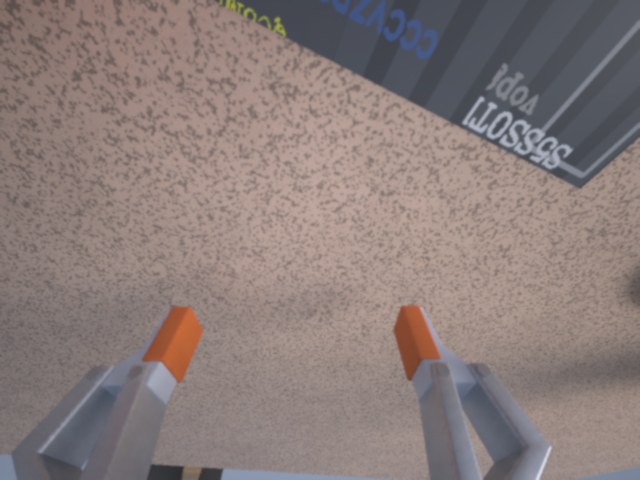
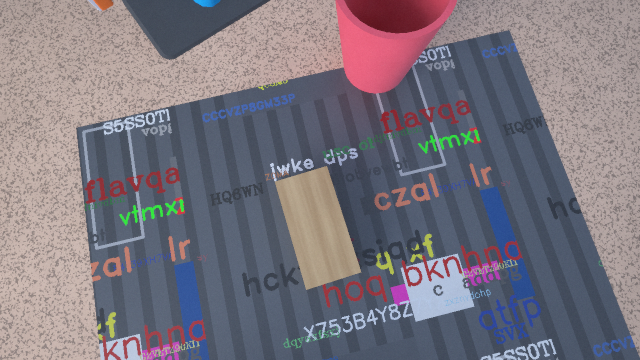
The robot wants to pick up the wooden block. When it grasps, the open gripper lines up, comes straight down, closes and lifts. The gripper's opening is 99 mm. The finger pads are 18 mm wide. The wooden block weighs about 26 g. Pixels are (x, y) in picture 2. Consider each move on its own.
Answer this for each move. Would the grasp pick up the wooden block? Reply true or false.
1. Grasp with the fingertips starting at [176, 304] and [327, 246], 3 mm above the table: false
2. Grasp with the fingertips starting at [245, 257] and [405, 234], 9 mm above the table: true
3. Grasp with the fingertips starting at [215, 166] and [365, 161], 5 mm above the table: false
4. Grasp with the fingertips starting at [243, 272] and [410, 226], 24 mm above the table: false
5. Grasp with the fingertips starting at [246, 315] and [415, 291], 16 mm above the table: false
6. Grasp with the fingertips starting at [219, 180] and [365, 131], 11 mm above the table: false
